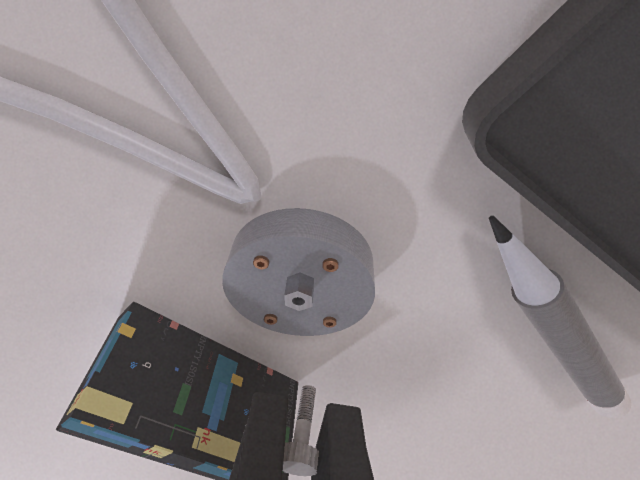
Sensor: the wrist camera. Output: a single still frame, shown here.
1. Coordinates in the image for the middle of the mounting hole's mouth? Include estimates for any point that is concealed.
[298, 301]

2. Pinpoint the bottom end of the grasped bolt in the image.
[309, 388]

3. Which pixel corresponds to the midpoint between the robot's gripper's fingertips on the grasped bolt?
[300, 432]

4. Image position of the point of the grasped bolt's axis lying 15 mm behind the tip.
[299, 448]

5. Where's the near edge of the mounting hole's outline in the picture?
[298, 297]

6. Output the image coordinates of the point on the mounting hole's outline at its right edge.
[304, 302]

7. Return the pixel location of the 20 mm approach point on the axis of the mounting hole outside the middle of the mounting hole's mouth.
[291, 356]

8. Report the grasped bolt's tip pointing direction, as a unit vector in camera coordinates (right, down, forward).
[0.14, -0.65, 0.75]

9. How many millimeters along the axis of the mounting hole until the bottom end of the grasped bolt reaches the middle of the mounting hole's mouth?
29.2 mm

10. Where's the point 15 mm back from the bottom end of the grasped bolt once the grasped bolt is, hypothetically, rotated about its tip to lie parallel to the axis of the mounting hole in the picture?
[304, 449]

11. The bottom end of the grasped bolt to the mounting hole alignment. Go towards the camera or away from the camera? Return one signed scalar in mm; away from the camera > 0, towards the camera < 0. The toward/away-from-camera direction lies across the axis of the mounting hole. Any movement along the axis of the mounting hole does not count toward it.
0.9

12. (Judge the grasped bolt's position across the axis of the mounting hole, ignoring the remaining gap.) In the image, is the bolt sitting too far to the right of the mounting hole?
Yes

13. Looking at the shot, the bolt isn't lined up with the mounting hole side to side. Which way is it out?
Right

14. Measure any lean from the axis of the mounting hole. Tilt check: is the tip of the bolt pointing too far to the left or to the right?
right

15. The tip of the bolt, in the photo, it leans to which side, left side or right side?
right
